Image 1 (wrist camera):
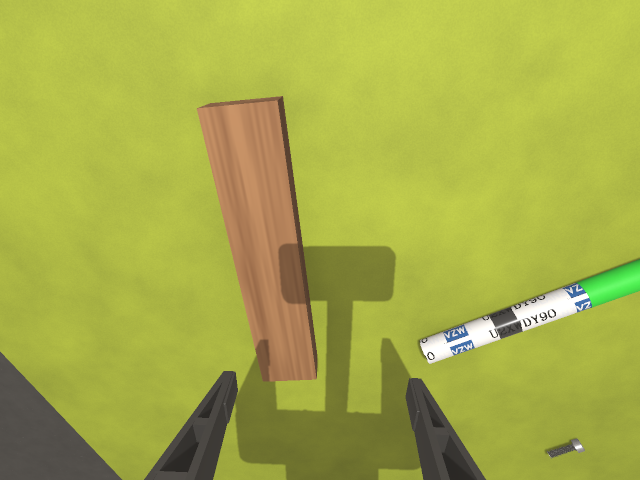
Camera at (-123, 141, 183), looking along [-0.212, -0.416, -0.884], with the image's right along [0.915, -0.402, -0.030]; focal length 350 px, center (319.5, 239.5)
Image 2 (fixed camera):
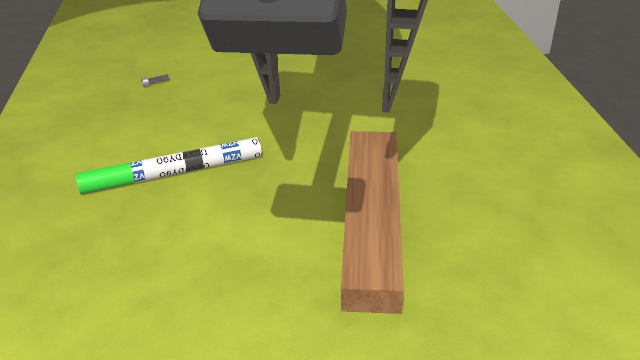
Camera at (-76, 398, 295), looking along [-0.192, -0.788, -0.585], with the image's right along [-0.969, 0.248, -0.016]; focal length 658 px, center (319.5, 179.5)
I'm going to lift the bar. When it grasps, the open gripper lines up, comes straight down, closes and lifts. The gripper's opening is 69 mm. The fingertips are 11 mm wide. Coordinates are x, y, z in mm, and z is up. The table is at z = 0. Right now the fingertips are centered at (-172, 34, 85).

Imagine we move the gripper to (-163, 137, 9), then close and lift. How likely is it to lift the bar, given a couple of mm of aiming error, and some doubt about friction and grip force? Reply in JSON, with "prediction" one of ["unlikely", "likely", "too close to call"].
{"prediction": "likely"}

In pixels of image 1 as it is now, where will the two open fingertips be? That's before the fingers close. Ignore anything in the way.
(182, 101) and (329, 104)

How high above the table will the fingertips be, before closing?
9 mm
